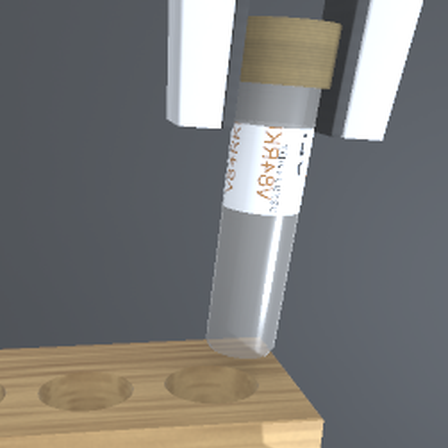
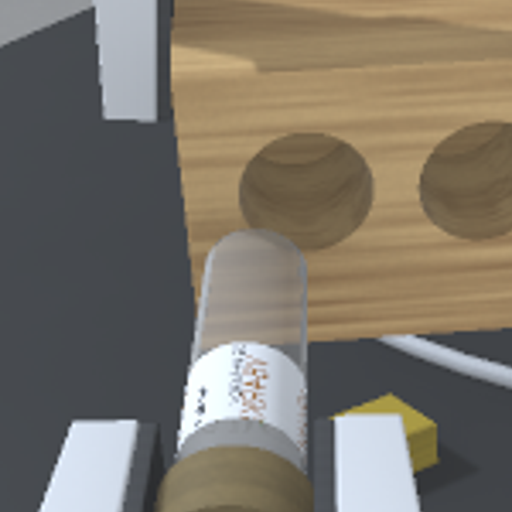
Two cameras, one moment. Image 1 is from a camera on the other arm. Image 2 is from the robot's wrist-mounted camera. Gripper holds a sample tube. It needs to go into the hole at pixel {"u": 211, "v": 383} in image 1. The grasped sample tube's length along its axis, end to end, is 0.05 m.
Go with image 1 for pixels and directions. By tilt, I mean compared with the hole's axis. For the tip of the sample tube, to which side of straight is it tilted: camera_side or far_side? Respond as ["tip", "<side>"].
["tip", "far_side"]
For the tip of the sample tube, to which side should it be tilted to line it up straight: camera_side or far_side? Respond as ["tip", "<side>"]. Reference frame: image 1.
["tip", "camera_side"]
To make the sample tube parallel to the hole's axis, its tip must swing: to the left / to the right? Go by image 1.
right
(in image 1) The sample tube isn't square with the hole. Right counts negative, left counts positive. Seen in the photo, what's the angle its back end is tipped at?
-5°
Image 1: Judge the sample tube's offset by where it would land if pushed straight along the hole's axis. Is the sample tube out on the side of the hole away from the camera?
Yes
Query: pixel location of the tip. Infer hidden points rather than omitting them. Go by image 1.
[239, 346]
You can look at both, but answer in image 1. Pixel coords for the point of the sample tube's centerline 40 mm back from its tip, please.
[277, 99]
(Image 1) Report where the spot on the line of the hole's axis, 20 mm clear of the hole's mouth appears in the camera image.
[215, 267]
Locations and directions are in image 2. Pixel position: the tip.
[256, 269]
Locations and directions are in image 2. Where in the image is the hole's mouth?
[306, 194]
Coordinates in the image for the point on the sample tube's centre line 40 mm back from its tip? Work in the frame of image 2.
[238, 491]
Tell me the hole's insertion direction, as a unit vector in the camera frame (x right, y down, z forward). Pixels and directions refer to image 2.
[-0.10, -0.63, 0.77]
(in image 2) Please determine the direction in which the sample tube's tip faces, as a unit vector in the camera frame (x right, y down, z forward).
[-0.01, -0.59, 0.80]
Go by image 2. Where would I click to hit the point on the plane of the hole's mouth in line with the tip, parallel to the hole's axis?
[255, 253]
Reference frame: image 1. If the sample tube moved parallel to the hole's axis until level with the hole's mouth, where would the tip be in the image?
[238, 364]
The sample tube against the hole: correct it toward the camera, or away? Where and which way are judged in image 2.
toward the camera
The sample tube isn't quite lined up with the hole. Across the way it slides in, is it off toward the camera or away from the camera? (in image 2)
away
